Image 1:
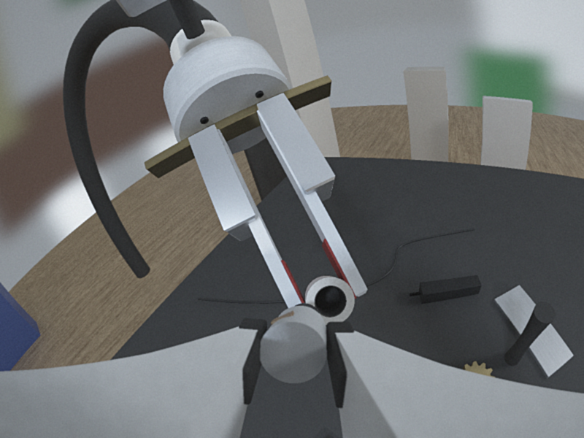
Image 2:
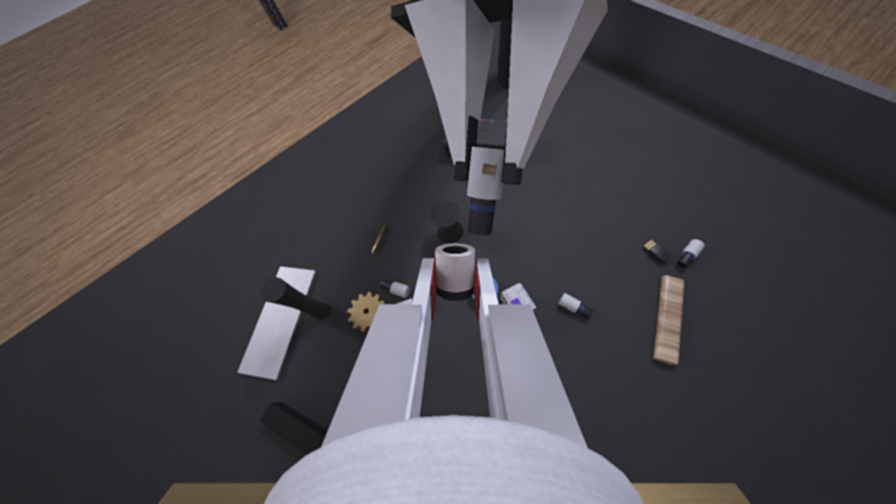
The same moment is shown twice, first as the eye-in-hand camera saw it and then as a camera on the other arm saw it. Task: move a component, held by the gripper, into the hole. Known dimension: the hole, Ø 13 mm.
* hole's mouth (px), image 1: (330, 301)
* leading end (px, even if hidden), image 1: (304, 318)
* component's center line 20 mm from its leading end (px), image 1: (299, 331)
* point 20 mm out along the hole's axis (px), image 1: (336, 308)
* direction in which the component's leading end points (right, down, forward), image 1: [0.11, 0.14, 0.98]
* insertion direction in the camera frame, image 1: [0.03, 0.17, 0.99]
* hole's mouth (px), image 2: (455, 249)
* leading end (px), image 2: (479, 231)
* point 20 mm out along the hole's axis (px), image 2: (455, 212)
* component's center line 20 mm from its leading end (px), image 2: (484, 193)
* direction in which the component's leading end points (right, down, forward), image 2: [-0.09, 0.94, 0.34]
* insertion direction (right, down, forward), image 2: [0.00, 0.94, 0.33]
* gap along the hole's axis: 9.9 mm
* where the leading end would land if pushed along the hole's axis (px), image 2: (479, 249)
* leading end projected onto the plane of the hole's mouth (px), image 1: (303, 314)
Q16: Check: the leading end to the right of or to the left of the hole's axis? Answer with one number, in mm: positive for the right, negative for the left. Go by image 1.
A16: -11.5
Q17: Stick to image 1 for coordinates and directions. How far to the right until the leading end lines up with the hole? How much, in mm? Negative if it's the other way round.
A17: 11.5
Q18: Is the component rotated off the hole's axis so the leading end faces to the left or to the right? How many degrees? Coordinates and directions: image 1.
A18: 5.0° right
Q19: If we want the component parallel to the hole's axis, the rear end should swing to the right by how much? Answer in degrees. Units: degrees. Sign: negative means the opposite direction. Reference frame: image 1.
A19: 5.0
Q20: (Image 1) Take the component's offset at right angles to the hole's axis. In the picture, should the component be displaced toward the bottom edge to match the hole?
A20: No
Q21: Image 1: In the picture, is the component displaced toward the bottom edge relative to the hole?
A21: Yes
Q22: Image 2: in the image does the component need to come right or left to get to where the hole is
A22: left
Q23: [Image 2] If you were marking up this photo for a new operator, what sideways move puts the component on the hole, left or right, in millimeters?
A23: Left, 12.6 mm
